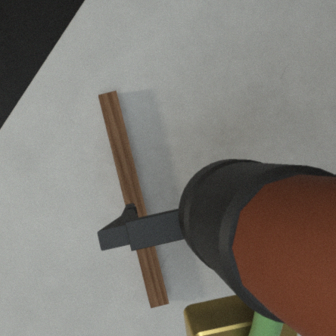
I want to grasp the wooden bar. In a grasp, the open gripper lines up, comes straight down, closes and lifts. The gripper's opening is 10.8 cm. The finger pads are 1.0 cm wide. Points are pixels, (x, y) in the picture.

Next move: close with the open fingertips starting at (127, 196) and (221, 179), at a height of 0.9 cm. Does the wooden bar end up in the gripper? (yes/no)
no
